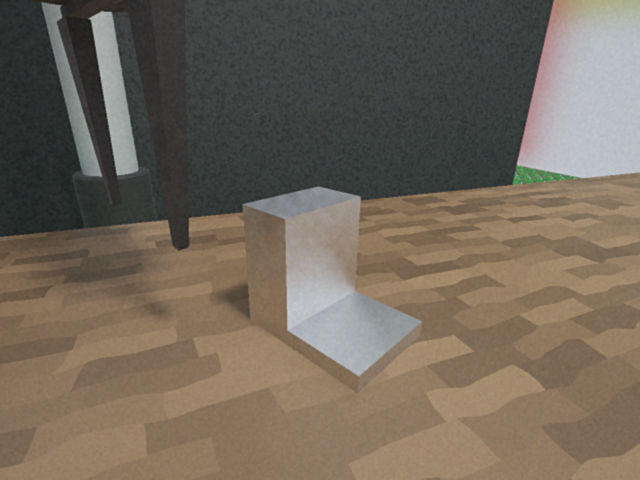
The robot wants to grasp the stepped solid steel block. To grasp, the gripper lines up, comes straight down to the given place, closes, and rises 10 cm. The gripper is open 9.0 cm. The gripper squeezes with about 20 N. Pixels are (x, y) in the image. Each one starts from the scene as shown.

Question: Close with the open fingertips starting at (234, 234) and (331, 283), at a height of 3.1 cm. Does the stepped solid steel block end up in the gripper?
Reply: Yes.

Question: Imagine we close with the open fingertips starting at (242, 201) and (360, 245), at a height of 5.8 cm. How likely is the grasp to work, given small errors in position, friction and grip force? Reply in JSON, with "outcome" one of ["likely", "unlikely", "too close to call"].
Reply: {"outcome": "likely"}

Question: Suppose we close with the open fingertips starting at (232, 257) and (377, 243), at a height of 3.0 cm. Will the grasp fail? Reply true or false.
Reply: true
